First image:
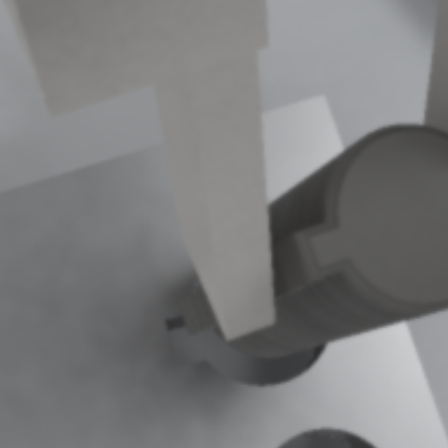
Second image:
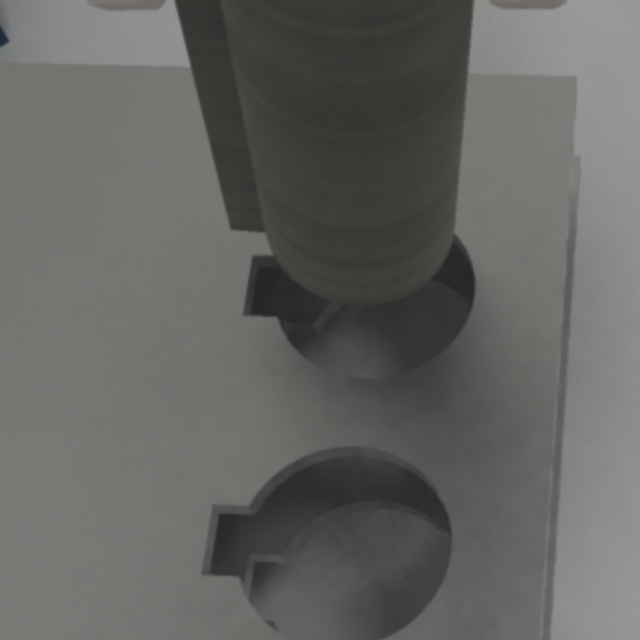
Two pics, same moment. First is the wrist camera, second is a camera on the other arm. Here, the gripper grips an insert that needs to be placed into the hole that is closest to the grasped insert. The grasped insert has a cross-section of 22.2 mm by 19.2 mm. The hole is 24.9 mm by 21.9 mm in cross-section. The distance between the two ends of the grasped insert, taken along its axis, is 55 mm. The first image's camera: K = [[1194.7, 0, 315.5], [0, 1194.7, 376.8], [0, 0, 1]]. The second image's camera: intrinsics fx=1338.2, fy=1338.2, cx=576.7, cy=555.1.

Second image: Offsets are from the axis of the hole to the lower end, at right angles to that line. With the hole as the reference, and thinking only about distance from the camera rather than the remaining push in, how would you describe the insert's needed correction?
Closer to the camera

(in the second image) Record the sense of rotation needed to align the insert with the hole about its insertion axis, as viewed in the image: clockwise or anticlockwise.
clockwise

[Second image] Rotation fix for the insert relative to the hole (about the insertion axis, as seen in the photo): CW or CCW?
CW

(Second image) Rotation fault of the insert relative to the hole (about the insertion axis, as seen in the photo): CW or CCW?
CCW

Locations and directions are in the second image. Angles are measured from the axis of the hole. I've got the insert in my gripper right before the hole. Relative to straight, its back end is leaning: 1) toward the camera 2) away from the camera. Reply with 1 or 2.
1

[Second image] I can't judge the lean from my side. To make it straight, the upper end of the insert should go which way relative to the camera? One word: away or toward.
away

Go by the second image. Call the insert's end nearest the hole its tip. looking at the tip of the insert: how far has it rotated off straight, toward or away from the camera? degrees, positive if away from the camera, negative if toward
+8°

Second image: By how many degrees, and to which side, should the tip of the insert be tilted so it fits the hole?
7° to the right

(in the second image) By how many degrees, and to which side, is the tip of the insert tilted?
7° to the left

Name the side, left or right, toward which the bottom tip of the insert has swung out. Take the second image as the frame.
left
